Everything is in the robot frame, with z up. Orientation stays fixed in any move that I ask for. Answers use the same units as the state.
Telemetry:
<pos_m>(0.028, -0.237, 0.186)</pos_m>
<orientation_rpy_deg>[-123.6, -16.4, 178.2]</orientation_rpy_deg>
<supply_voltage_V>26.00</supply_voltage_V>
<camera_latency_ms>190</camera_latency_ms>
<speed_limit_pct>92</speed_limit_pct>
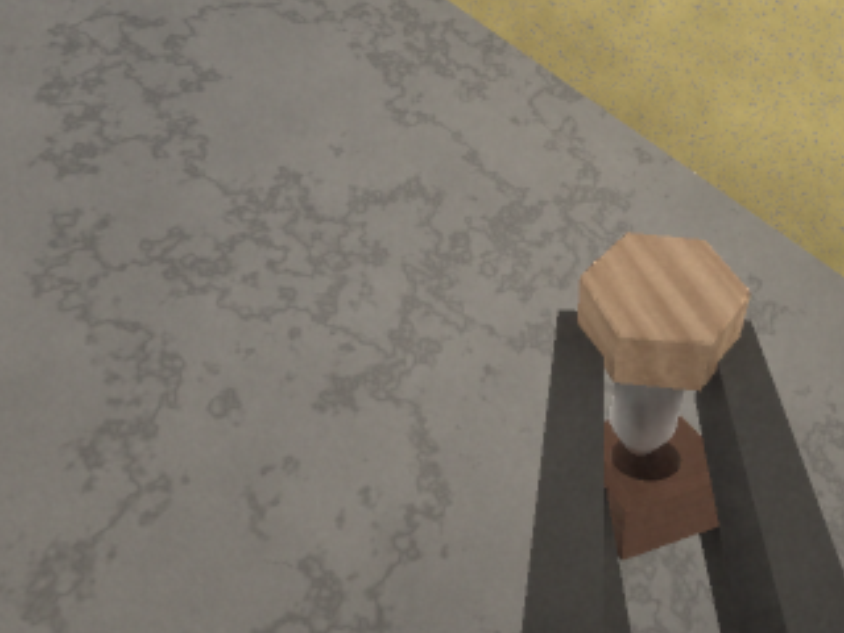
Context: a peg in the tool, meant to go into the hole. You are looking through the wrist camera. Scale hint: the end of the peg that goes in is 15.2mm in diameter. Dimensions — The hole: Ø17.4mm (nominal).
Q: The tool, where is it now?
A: (0.028, -0.237, 0.186)
